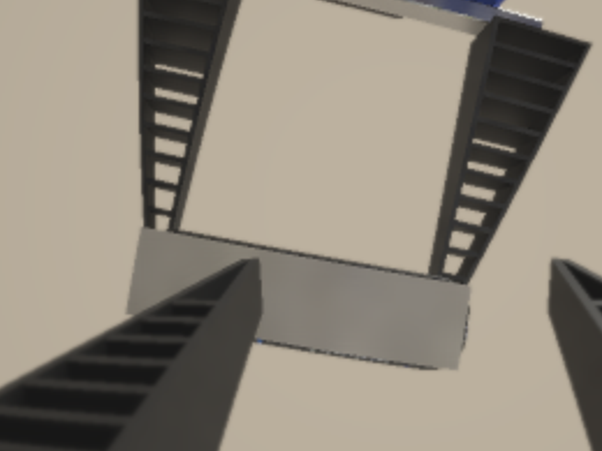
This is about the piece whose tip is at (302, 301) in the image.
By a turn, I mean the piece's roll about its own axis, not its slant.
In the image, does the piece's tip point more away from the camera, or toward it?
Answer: toward
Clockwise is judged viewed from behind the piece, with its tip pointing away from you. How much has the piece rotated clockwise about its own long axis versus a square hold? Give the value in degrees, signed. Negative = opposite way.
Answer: 2
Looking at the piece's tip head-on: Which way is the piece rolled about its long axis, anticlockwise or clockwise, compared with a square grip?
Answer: anticlockwise
